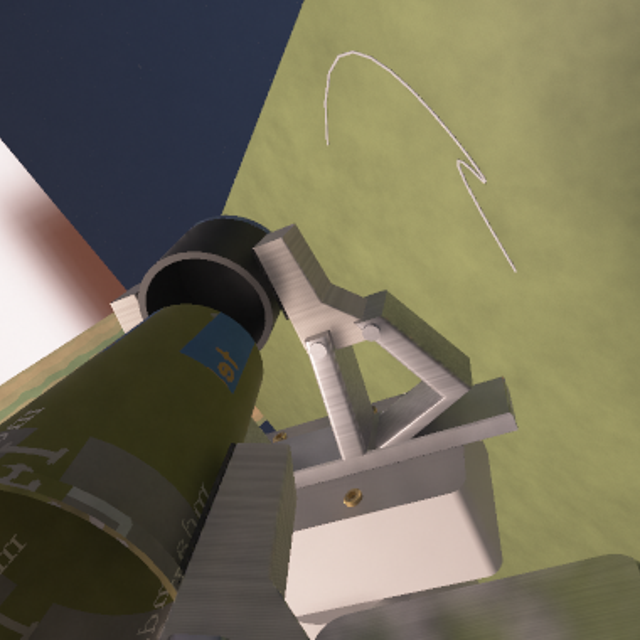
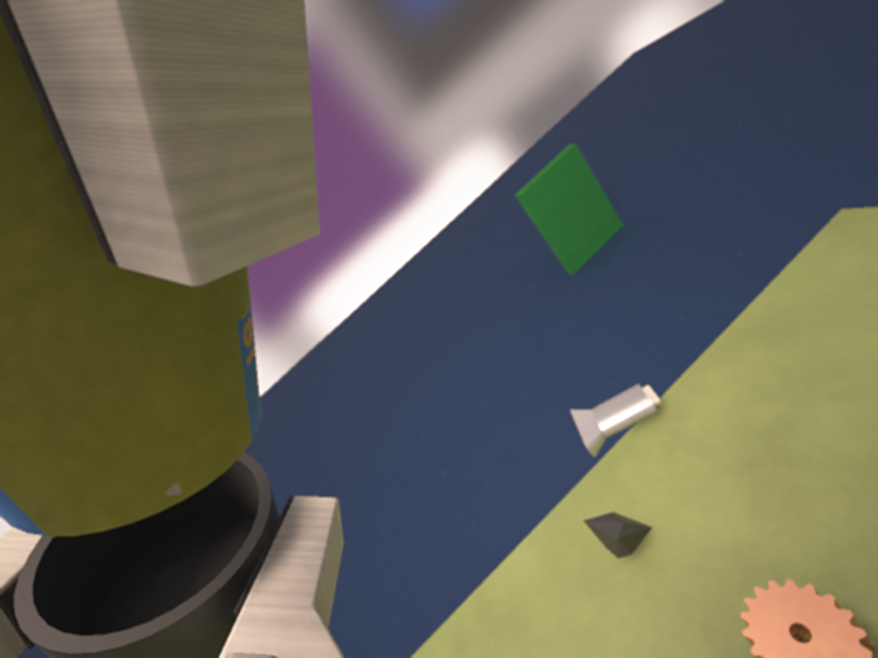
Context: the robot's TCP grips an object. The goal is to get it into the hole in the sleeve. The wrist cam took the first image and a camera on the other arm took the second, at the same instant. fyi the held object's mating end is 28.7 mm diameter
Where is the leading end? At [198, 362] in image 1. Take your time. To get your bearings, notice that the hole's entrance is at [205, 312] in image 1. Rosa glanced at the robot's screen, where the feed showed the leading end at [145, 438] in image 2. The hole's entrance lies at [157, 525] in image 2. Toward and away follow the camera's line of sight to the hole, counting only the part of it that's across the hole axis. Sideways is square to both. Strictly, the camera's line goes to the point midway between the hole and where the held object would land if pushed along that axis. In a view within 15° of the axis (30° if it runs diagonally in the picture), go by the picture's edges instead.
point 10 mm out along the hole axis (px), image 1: [190, 335]
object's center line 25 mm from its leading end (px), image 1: [136, 450]
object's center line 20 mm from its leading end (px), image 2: [86, 299]
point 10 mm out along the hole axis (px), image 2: [134, 485]
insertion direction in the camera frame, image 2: [-0.01, 0.86, 0.51]
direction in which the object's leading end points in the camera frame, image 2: [0.00, 0.89, 0.46]
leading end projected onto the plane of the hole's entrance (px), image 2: [194, 535]
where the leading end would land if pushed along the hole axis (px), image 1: [231, 308]
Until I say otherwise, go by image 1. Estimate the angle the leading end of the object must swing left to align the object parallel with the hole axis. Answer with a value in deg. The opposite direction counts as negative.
3
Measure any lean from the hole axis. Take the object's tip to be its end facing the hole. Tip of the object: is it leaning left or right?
Right.
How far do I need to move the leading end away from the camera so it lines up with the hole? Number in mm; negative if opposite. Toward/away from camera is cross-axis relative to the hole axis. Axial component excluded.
5.1
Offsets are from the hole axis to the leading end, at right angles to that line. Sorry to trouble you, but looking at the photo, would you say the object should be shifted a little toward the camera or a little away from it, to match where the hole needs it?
away
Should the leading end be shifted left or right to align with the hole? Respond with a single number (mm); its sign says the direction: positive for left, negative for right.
4.8
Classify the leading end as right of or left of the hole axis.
right
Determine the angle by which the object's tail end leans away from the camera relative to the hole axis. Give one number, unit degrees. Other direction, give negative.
-1
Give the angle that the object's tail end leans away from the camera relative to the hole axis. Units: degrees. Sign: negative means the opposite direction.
-1
